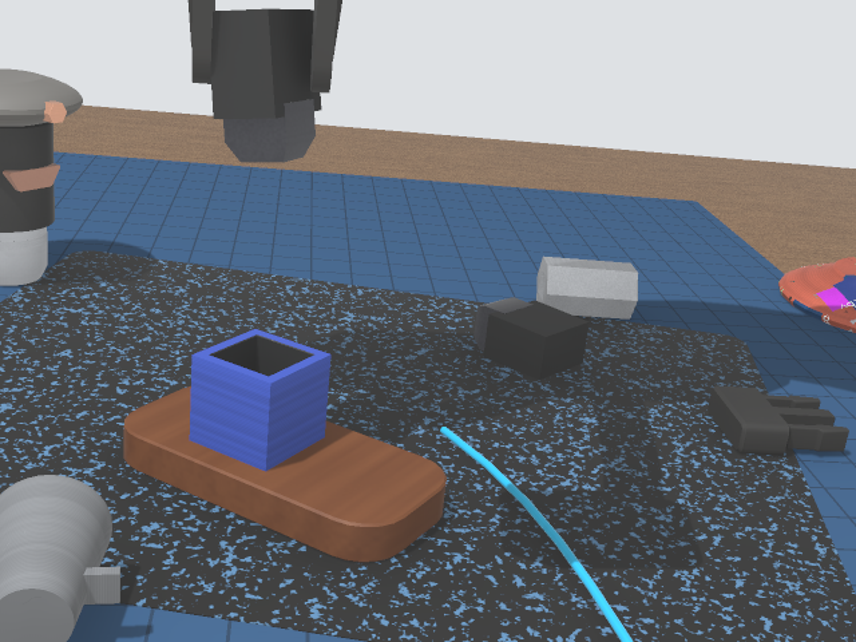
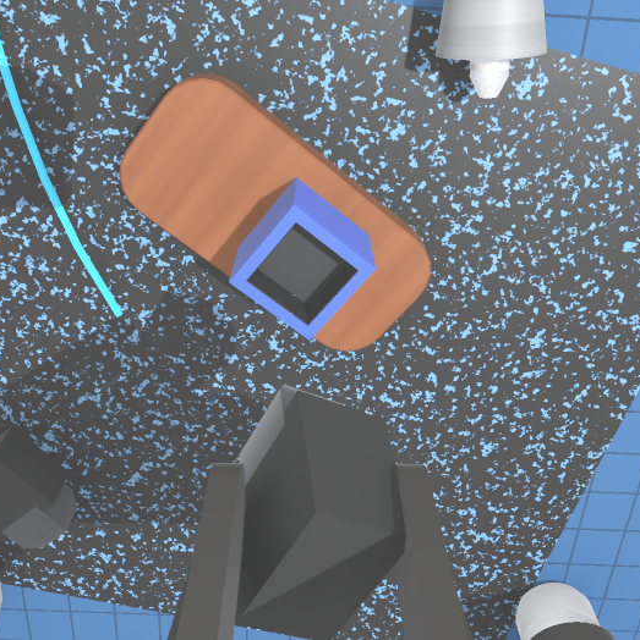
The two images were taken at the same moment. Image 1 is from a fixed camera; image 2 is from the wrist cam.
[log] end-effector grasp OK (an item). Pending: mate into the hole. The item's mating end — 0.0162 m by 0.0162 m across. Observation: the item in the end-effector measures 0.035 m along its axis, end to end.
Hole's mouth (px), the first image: (262, 354)
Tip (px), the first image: (272, 159)
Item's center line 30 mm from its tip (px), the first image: (263, 31)
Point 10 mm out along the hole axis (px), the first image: (264, 317)
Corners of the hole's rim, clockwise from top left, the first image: (209, 354), (257, 334), (314, 354), (268, 375)
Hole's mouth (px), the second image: (302, 275)
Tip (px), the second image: (298, 416)
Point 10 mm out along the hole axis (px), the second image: (301, 293)
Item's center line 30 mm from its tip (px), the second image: (318, 554)
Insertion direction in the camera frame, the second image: [0.00, -0.43, 0.90]
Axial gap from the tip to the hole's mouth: 48.3 mm
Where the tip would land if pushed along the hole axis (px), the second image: (302, 302)
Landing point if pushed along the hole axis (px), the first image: (262, 344)

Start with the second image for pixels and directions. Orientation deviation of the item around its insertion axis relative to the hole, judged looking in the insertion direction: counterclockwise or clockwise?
counterclockwise

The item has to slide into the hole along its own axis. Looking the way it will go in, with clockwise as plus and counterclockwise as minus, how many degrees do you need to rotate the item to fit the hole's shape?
+12.0°

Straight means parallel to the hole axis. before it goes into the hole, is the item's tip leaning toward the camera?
yes

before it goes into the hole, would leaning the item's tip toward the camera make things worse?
yes

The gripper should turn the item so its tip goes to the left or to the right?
So the tip goes to the right.

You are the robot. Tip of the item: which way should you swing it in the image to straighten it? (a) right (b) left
a

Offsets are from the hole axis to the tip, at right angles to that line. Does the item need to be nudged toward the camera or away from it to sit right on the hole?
Toward it

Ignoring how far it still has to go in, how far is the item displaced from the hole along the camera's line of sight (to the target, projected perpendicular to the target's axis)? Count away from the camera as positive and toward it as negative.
+6.9 mm

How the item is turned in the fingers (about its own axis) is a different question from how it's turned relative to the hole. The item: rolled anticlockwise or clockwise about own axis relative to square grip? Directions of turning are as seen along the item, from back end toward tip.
Clockwise
